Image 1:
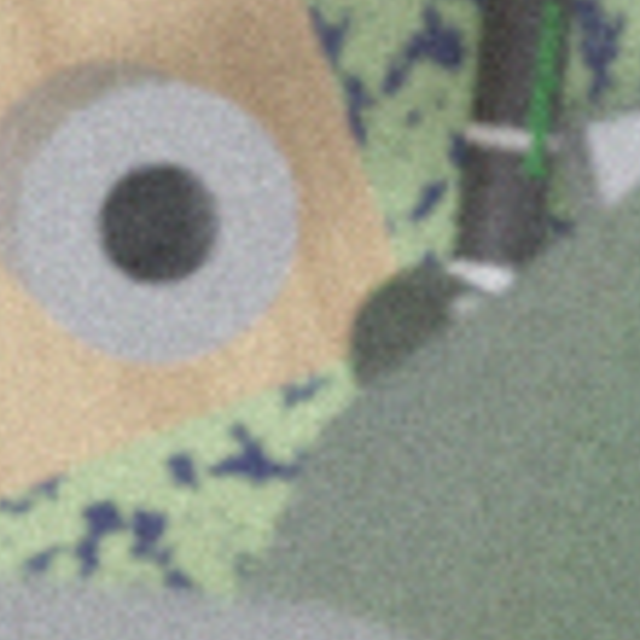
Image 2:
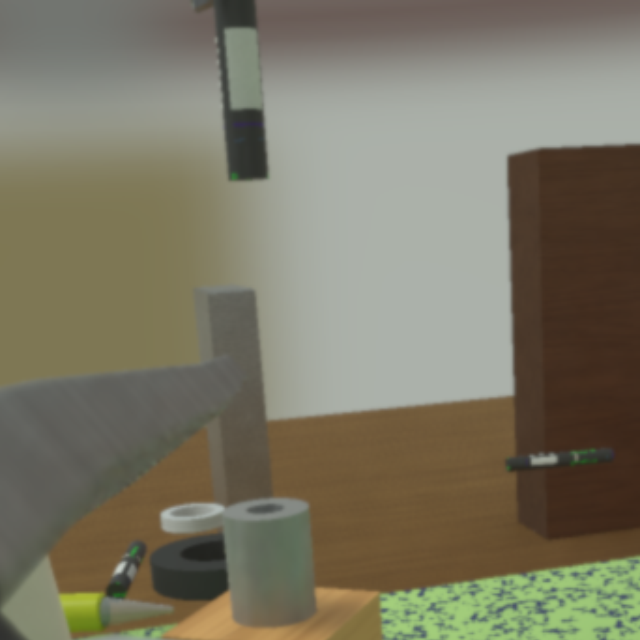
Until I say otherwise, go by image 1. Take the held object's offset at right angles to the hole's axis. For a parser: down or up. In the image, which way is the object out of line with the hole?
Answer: up
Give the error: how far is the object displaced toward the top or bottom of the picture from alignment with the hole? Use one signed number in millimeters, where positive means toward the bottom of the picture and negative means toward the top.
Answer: -1 mm
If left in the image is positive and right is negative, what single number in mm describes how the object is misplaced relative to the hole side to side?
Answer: -3 mm
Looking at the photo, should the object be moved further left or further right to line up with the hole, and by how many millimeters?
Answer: Further left, 3 mm
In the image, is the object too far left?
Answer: No
